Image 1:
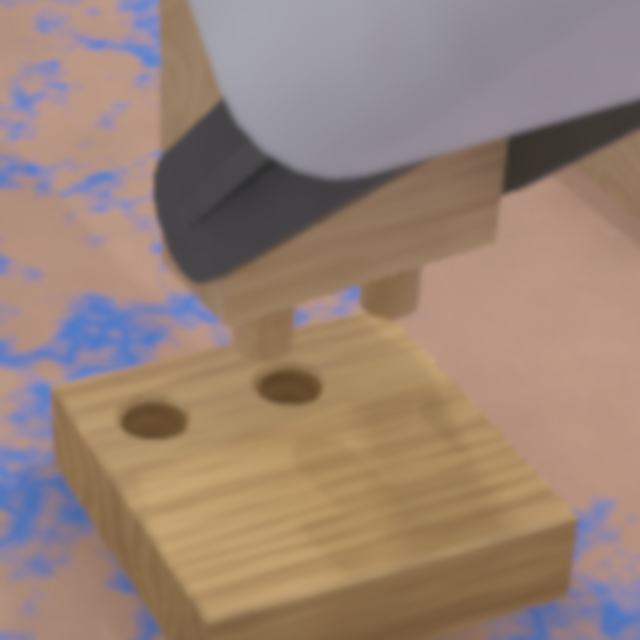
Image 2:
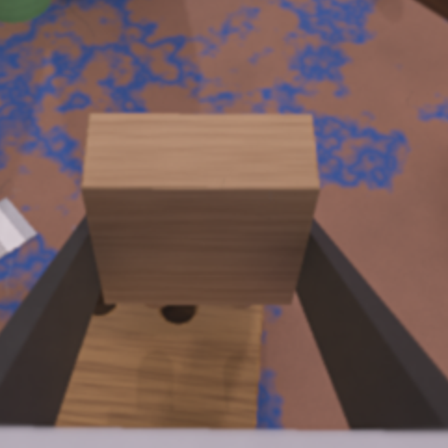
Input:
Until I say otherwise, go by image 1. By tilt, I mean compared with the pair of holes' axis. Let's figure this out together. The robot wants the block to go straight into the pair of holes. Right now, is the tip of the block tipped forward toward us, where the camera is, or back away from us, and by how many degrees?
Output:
Back away from us, 2 degrees.
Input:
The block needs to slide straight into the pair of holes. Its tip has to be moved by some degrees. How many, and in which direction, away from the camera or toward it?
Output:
2 degrees, toward the camera.
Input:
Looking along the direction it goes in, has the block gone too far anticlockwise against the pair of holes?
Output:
Yes
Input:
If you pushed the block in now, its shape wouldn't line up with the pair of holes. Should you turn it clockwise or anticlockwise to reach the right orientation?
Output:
Turn it clockwise.
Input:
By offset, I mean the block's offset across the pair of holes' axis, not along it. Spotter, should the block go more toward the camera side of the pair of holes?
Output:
Yes
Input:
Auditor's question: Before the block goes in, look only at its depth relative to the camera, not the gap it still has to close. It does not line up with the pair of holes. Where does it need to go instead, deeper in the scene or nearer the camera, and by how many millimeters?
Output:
Nearer the camera, 6.1 mm
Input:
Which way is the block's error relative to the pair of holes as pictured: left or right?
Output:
Right
